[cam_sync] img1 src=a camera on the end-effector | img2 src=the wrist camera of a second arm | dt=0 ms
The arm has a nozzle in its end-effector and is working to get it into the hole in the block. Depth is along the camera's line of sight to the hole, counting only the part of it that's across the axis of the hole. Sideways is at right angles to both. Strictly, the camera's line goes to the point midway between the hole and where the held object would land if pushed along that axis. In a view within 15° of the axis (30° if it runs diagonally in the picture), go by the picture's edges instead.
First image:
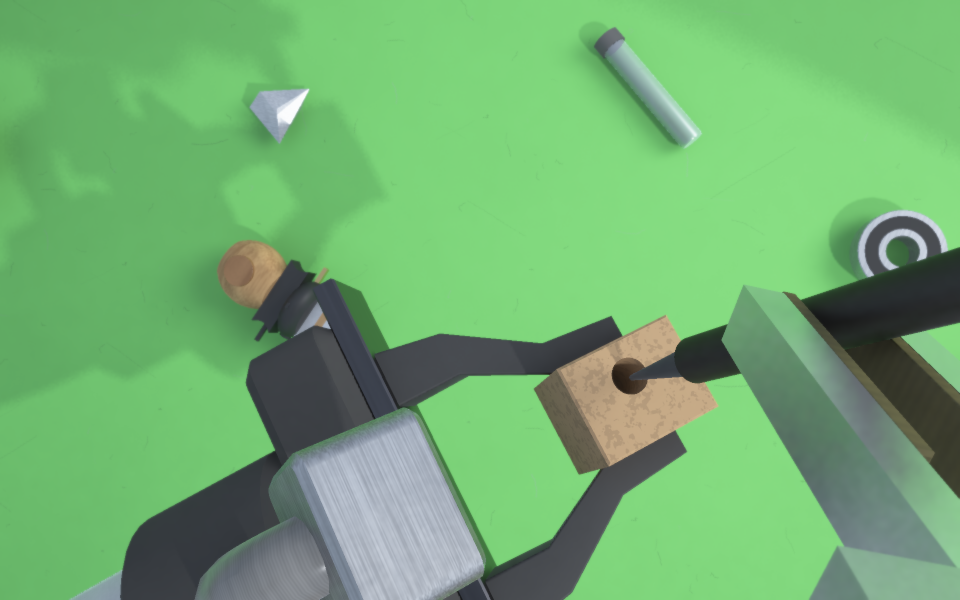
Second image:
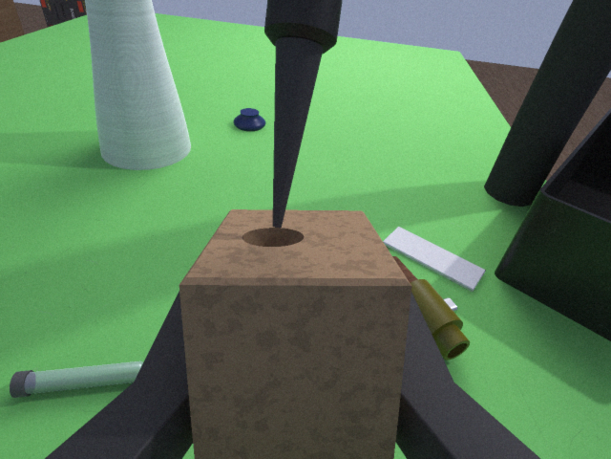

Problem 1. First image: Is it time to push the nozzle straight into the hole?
Not yet. Tilt the nozzle's rear end 7° up in the image and 8° toward the camera, pivoting on its leading end. Then slide it straight in.
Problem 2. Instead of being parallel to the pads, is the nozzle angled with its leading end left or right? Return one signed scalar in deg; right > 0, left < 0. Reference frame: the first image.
-11
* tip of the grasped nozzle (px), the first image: (631, 377)
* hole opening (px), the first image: (629, 375)
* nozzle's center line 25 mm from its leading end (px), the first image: (700, 358)
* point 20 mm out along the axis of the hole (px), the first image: (663, 356)
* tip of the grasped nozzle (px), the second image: (276, 226)
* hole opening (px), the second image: (273, 236)
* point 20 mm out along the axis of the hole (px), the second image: (271, 72)
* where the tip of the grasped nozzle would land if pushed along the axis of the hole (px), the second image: (277, 237)
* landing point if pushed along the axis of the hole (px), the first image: (629, 378)
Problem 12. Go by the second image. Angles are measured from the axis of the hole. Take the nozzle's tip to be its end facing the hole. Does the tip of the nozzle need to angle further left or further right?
Further right
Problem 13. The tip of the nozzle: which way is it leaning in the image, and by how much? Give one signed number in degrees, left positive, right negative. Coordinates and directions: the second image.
7°
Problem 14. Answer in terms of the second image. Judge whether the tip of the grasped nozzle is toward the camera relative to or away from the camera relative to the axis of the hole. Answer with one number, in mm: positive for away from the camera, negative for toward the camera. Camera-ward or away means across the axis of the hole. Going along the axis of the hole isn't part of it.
0
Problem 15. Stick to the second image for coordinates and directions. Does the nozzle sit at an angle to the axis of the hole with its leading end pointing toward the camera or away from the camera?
toward
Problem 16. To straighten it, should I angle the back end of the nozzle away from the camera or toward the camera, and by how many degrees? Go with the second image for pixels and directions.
Toward the camera, 8 degrees
